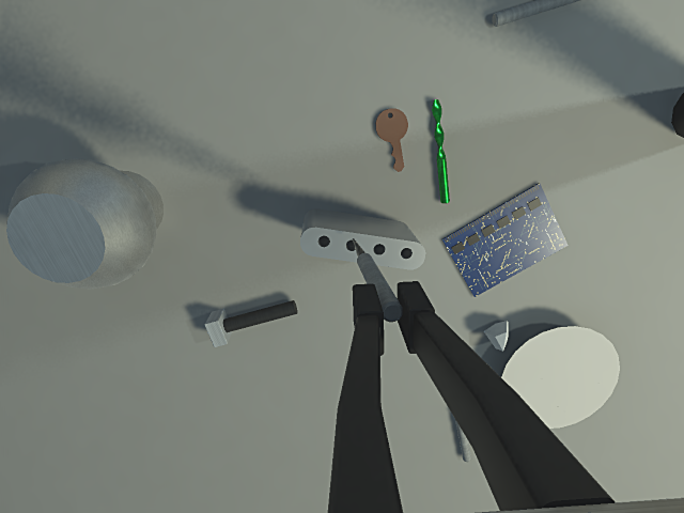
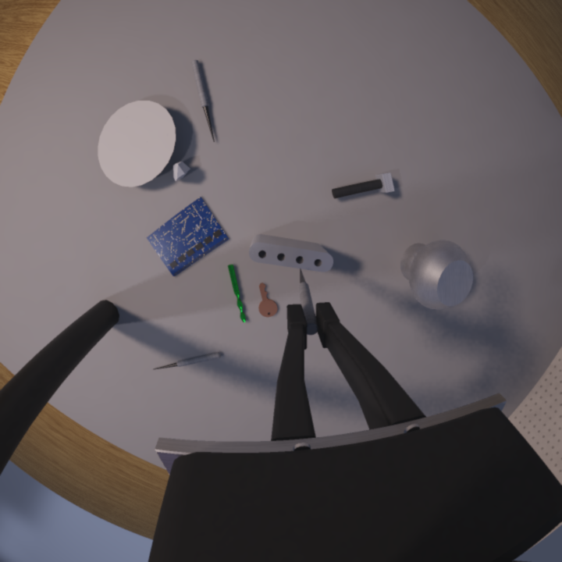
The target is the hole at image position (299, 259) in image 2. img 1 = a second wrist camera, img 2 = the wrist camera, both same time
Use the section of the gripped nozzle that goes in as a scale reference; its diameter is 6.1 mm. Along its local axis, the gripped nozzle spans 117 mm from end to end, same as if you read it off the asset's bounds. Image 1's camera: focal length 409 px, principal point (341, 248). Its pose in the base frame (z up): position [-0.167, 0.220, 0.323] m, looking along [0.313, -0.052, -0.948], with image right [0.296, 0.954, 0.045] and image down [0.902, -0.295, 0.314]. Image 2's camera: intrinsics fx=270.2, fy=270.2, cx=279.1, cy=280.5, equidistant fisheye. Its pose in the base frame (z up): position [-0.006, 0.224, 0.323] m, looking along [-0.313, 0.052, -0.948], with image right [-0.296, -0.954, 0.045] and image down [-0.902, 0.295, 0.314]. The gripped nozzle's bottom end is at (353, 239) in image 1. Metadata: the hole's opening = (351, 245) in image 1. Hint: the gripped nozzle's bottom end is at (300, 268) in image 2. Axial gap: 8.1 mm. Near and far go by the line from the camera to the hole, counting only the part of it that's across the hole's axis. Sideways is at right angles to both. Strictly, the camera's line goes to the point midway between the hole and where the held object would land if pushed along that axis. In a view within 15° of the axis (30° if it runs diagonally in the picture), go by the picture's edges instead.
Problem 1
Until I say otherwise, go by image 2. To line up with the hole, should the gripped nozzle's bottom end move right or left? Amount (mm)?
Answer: Right, 3.3 mm

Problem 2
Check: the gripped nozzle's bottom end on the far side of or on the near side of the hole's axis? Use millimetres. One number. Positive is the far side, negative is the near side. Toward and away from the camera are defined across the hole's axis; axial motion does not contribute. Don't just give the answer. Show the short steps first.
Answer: Image 2: tip at (300, 268), hole at (299, 259)
Image 1: tip at (353, 239), hole at (351, 245)
Let g be the gap along the axis, d the offset away from image 2's camera, and s the offset to the right in image 2
s ≈ -3.3 mm
In image 2 it looks 8.2 mm out along the axis: 0.27 g + 0.96 d + 0.02 s = 8.2
In image 1 it looks -4.0 mm out along the axis: 0.31 g - 0.93 d + 0.21 s = -4.0
Solving: g = 8.2 mm, d = 6.3 mm
=> 6.3

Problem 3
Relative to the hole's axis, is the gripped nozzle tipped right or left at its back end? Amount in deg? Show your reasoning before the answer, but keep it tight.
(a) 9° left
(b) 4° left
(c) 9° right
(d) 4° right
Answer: Tip at (300, 268)
50 mm back along its center line: (303, 287)
If it were straight, that would be at (307, 285)
The difference has a component of 4.4 px left
At about 1.21 px/mm, that's 4.4 / 1.21 = 3.6 mm
Its back end leans asin(3.6 / 50) = 4° that way, so its tip points right
=> b

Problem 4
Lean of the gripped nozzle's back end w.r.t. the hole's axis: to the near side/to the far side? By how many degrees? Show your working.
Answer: If it were straight, the gripped nozzle would be seen about 17° from end-on
It's seen about 19° from end-on
Its back end leans 19 - 17 = 2° to the far side, so its tip points to the near side
=> Far side, 2°

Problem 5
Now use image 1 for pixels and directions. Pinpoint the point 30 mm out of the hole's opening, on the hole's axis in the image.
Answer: (355, 260)

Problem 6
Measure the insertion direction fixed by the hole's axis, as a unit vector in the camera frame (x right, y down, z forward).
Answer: [-0.05, -0.31, 0.95]

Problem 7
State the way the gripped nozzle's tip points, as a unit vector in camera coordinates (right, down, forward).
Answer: [-0.10, -0.27, 0.96]

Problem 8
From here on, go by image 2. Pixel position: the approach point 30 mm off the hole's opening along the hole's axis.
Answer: (303, 267)

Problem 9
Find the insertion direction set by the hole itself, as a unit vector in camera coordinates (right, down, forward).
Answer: [-0.05, -0.31, 0.95]

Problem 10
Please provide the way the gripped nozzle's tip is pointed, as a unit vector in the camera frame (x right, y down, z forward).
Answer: [0.01, -0.36, 0.93]

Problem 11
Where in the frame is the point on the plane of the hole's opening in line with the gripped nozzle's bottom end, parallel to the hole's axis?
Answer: (299, 266)

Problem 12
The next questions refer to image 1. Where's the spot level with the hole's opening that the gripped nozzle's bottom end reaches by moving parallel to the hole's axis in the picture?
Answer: (352, 235)

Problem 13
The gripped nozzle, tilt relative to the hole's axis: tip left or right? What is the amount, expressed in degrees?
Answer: Left, 4°

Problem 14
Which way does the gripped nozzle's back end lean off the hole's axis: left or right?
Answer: Right
